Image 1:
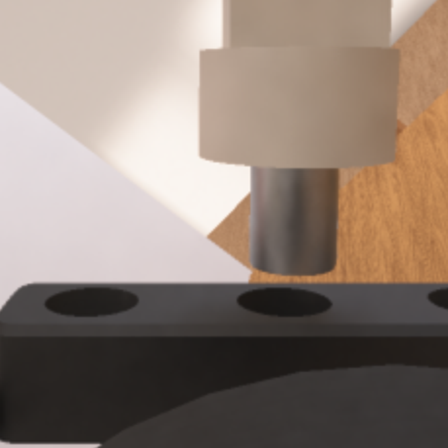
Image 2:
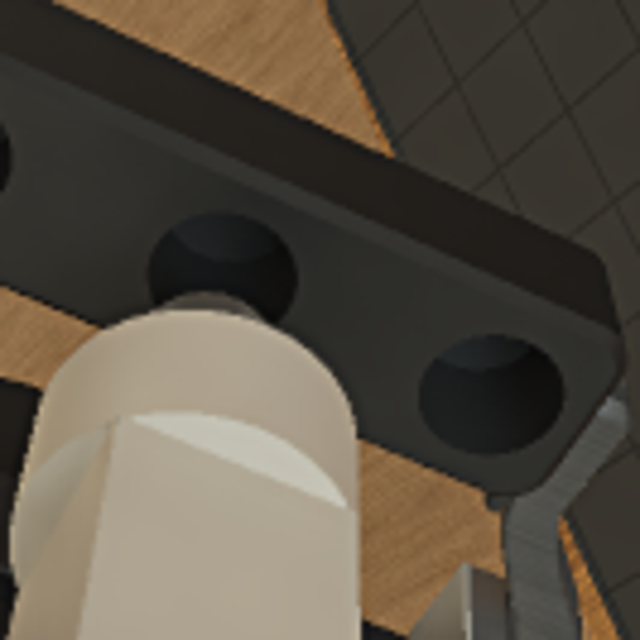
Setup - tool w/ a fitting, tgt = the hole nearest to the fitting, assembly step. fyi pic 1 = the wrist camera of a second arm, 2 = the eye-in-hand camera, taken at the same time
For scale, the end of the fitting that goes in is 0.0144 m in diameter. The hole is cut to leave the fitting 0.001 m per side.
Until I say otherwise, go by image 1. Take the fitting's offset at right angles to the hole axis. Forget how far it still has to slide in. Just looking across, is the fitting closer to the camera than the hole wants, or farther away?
closer

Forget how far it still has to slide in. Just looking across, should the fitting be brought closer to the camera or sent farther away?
farther away

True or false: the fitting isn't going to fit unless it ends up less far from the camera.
False

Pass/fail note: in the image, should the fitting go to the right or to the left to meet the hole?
To the left

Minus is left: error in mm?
1 mm
